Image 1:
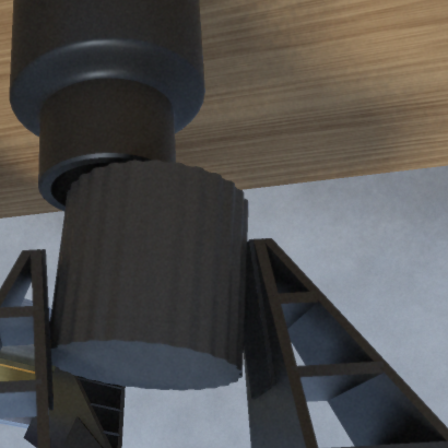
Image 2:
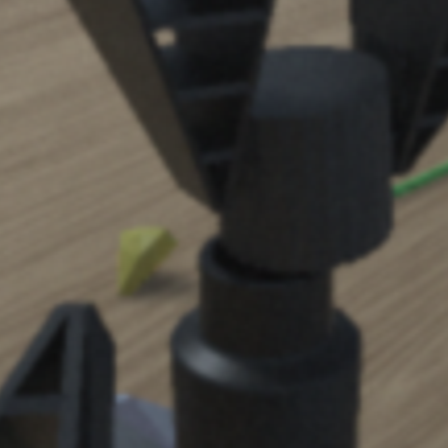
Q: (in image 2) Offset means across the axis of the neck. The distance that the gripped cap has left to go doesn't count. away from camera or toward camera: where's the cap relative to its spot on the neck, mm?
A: away from camera, 4.8 mm

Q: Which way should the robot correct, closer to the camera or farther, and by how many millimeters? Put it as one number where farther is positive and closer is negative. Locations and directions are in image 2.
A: -4.8 mm

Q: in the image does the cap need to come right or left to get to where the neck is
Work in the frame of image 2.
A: left

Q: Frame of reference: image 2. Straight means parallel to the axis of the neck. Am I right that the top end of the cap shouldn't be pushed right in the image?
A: No

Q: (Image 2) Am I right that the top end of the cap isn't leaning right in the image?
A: Yes

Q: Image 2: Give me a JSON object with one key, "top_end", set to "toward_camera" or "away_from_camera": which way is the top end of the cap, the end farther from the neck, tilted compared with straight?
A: {"top_end": "toward_camera"}

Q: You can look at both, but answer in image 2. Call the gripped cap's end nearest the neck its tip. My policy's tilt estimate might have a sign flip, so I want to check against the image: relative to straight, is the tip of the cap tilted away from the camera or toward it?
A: The tip is tilted away from the camera.

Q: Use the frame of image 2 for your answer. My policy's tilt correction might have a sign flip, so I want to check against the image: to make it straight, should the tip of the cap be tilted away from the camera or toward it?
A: The tip should be tilted toward the camera.
